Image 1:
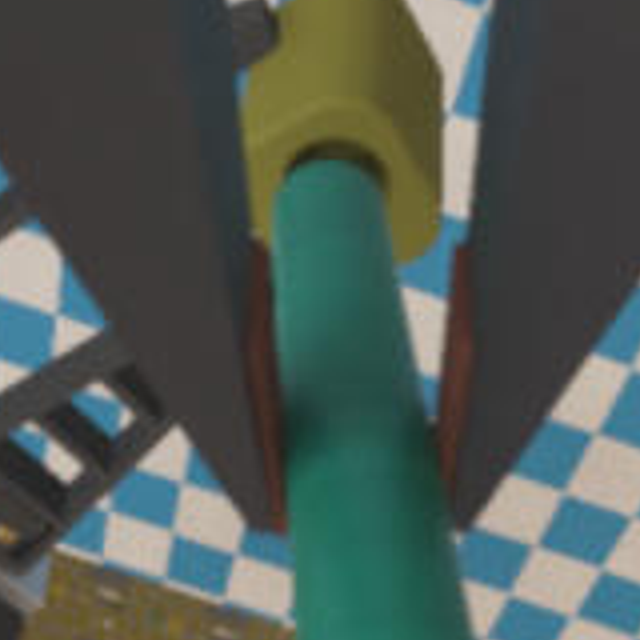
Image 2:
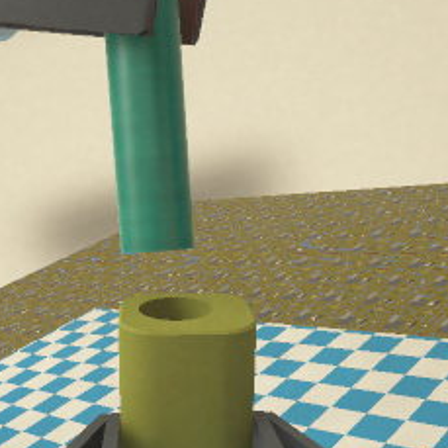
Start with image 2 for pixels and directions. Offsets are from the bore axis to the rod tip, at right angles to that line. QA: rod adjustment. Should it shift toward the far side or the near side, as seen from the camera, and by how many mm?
Near side, 1.8 mm

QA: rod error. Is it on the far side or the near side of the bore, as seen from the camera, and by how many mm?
Far side, 1.8 mm

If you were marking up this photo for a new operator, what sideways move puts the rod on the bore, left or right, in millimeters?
Right, 3.7 mm

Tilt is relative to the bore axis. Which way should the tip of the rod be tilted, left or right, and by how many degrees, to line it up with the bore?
Left, 4 degrees

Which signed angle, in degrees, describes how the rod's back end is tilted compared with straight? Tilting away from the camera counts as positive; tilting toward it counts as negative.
+11°
